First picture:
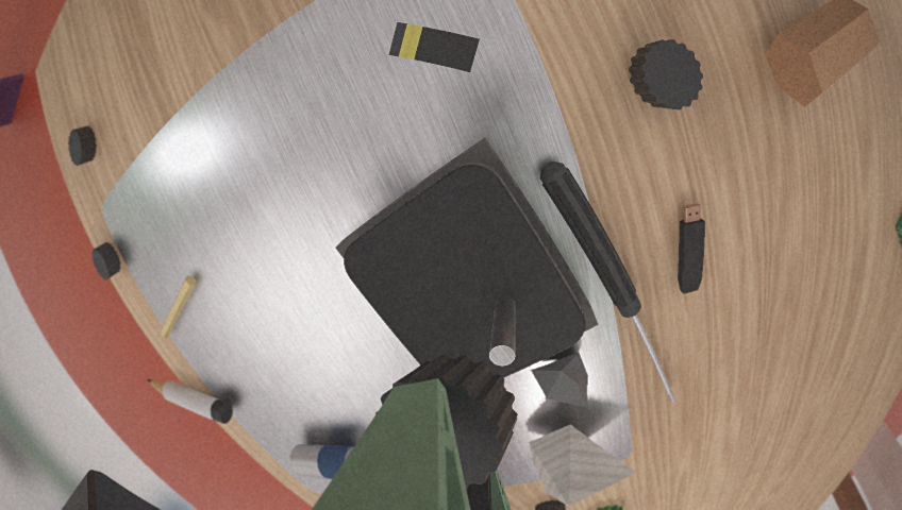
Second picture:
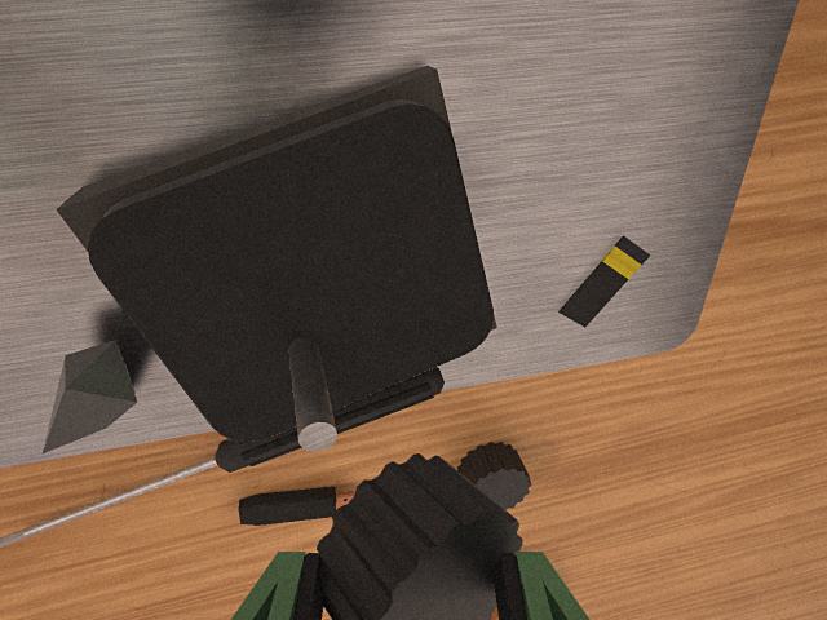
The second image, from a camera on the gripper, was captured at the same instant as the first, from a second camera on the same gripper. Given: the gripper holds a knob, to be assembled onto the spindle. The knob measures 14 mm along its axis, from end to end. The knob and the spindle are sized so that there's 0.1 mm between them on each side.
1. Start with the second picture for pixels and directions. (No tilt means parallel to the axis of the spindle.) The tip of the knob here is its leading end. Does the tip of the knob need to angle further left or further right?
Further right
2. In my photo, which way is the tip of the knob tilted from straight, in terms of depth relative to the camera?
Away from the camera
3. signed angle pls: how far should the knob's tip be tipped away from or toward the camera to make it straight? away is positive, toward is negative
-4.3°
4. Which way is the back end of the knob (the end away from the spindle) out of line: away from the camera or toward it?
Toward it
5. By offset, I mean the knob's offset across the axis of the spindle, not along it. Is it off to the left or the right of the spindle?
right
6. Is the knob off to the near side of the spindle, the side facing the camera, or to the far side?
near
